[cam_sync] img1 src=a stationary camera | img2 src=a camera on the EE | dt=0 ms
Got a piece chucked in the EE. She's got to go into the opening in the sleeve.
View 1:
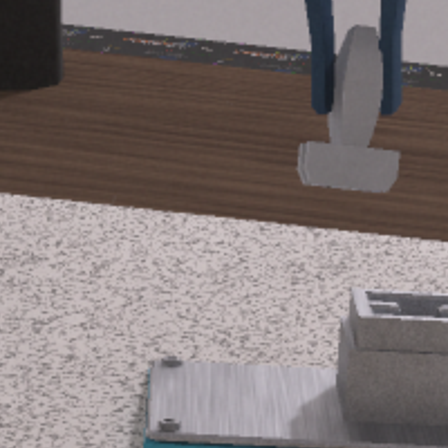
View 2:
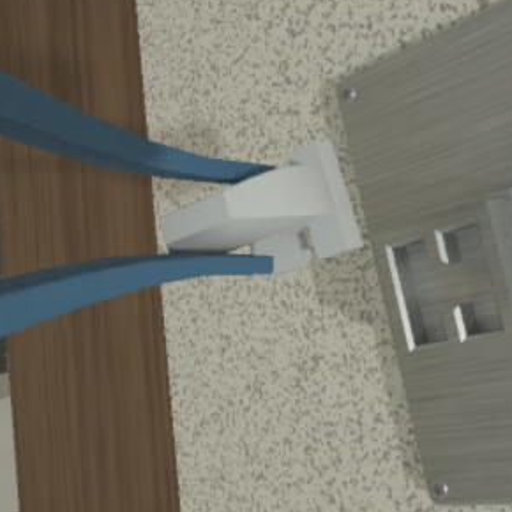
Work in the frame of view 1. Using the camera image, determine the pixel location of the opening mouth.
(419, 305)
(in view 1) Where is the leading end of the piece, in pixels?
(344, 188)
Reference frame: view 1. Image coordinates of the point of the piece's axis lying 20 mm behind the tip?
(353, 107)
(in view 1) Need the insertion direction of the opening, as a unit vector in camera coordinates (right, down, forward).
[-0.07, 0.97, 0.22]
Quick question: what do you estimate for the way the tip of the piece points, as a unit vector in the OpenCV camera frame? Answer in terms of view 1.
[-0.11, 0.99, 0.03]
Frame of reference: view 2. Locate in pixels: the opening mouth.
(441, 287)
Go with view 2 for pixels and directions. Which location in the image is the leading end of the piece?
(311, 210)
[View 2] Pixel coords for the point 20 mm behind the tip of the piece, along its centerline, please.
(258, 214)
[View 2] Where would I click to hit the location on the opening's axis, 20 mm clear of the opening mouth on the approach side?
(391, 297)
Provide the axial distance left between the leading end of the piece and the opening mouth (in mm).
30.3
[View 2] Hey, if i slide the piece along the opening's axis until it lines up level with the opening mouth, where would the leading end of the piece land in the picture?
(395, 206)
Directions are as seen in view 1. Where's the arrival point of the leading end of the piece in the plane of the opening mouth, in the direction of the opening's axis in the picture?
(336, 307)
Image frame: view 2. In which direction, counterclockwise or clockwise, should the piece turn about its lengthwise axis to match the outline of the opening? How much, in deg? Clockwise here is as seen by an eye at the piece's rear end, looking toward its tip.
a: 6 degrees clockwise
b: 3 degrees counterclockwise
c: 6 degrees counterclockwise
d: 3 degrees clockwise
d
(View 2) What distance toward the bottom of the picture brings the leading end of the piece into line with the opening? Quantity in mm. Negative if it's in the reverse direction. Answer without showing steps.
20.4
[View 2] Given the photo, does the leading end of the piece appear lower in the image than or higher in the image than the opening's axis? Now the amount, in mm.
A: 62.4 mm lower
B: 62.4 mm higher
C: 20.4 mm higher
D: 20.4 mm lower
C
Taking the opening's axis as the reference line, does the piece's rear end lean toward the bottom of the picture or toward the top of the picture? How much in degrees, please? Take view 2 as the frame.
1 degree down
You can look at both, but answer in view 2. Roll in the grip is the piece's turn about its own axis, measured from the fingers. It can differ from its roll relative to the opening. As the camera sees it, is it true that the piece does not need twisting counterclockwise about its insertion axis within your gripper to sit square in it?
Yes
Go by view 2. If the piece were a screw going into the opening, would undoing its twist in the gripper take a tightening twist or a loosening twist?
It would take a tightening twist of 19 degrees.
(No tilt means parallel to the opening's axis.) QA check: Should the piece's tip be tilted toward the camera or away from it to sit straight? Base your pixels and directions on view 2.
The tip should be tilted 11° toward the camera.
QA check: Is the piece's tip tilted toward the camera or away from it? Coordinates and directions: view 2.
The tip is tilted 11° away from the camera.
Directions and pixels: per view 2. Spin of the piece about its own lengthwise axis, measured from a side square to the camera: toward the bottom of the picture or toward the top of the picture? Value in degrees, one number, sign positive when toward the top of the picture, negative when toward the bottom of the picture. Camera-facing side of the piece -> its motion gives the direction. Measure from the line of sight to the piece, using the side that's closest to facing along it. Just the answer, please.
15
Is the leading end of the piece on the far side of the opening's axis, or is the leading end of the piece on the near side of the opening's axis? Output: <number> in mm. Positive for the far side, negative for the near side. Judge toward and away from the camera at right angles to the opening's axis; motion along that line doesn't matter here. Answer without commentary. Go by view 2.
10.5
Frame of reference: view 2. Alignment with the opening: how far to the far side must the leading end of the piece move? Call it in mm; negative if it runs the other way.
-10.5
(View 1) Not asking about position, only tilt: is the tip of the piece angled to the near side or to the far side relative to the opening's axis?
Near side
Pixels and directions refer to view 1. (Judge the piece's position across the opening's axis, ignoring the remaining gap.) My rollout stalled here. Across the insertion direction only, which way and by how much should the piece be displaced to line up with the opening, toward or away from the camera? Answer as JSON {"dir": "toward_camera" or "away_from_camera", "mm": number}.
{"dir": "away_from_camera", "mm": 9.5}
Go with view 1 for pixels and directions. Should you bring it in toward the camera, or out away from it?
Out away from it
